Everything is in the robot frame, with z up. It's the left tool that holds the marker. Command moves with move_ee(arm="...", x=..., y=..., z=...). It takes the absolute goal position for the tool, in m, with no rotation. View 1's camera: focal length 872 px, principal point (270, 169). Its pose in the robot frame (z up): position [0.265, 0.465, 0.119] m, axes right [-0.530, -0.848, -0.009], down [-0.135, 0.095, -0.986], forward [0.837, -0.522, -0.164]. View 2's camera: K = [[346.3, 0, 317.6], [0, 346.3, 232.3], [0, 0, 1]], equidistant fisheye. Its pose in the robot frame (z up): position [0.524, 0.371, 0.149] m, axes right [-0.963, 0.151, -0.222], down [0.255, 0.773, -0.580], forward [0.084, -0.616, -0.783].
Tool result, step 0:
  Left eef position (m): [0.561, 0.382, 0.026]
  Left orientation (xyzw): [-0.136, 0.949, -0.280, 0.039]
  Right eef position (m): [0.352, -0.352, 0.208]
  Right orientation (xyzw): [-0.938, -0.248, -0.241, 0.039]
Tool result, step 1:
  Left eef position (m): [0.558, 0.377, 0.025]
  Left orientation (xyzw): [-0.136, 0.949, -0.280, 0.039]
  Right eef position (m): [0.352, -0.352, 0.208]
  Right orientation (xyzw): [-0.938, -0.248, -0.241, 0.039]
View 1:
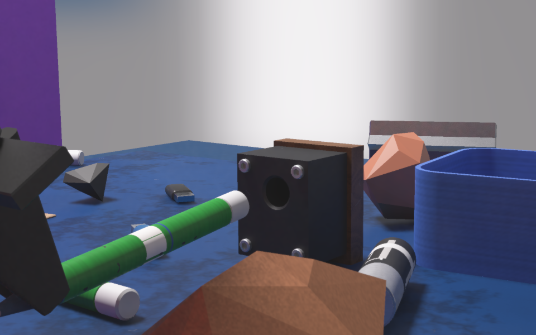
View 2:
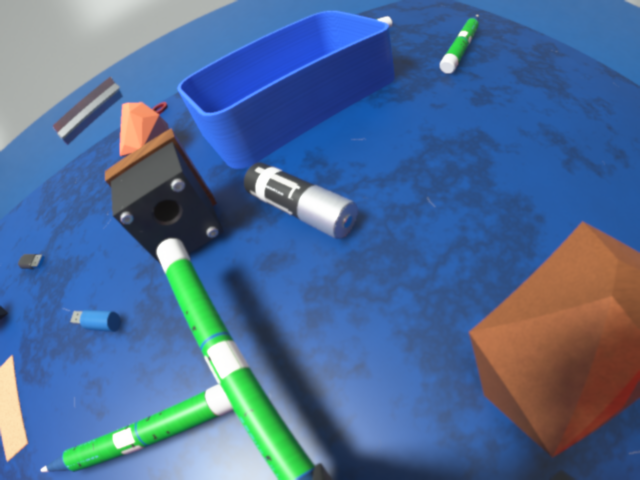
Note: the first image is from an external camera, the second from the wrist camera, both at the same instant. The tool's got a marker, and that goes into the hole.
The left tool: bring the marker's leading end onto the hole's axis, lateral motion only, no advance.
move_ee(arm="left", x=0.554, y=0.375, z=0.027)
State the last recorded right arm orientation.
[-0.938, -0.248, -0.241, 0.039]
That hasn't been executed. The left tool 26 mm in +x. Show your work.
Now at [0.558, 0.377, 0.025]
Move by [0.026, 0.000, 0.000]
x: 0.558 + 0.026 = 0.584
y: 0.377 + 0.000 = 0.377
z: 0.025 + 0.000 = 0.025
Answer: move_ee(arm="left", x=0.584, y=0.377, z=0.025)
